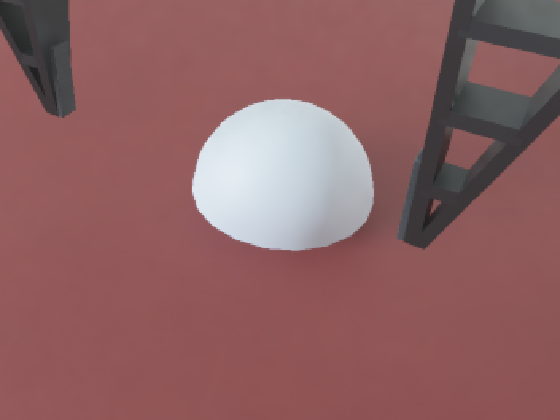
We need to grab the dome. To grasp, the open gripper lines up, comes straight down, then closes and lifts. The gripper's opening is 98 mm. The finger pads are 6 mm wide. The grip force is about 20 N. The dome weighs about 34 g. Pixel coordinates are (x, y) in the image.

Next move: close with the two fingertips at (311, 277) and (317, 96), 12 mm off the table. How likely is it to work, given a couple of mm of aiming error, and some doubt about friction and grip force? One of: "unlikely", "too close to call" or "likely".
too close to call
